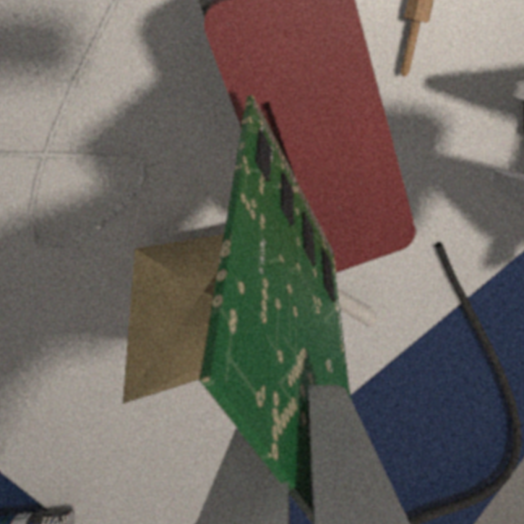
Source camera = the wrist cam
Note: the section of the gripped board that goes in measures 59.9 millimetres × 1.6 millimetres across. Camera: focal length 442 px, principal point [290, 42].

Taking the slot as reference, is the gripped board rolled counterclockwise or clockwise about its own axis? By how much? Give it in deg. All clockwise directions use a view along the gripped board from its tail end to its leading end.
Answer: Counterclockwise, 6 degrees
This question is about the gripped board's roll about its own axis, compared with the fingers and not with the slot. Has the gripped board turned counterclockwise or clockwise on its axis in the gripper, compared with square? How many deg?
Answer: Counterclockwise, 22 degrees
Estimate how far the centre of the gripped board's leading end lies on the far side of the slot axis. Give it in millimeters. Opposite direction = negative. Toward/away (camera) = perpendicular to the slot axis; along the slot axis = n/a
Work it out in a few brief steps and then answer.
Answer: Leading end at [293, 180], slot at [294, 189]
Gap along the axis ≈ 9.4 mm
Pushed straight in, it lands at [289, 163]
Its miss has a component of 26.5 px toward the camera
Scale that way ≈ 2.85 px/mm
Offset = 26.5 / 2.85 = 9.3 mm
So: -9.3
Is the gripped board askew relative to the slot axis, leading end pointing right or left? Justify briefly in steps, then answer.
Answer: Leading end at [293, 180]
50 mm back along its center line: [297, 365]
If it were straight, that would be at [329, 336]
The difference has a component of 38.2 px left
At about 5.62 px/mm, that's 38.2 / 5.62 = 6.8 mm
Its tail end leans asin(6.8 / 50) = 8° that way, so its leading end points right
So: Right
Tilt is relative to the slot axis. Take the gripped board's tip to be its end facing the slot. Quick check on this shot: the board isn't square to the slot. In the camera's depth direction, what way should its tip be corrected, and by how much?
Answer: Away from the camera, 6°
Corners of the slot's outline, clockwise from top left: [259, 104], [269, 100], [325, 263], [316, 266]
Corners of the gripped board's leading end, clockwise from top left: [248, 99], [253, 96], [332, 248], [327, 250]
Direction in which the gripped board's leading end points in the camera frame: [-0.01, -0.38, 0.92]
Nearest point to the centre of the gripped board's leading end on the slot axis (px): [298, 207]
